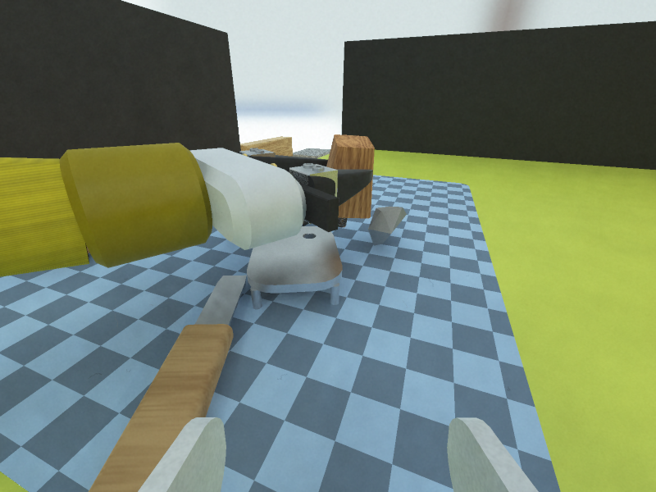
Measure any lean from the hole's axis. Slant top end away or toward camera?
away
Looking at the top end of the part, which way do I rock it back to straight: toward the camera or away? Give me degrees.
Away from the camera, 12°
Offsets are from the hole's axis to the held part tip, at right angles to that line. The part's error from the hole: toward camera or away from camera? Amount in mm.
Away from camera, 18.1 mm.
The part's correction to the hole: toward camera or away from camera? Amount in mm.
Toward camera, 18.1 mm.
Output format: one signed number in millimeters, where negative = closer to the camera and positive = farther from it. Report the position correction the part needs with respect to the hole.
-18.1
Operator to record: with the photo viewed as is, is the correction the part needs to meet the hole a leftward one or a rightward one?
Leftward
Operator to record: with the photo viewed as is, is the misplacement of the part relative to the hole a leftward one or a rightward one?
Rightward
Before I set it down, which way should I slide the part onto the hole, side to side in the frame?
Left
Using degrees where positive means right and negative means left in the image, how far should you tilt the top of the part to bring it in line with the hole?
-5°
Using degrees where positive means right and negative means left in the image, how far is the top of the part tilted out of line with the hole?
5°
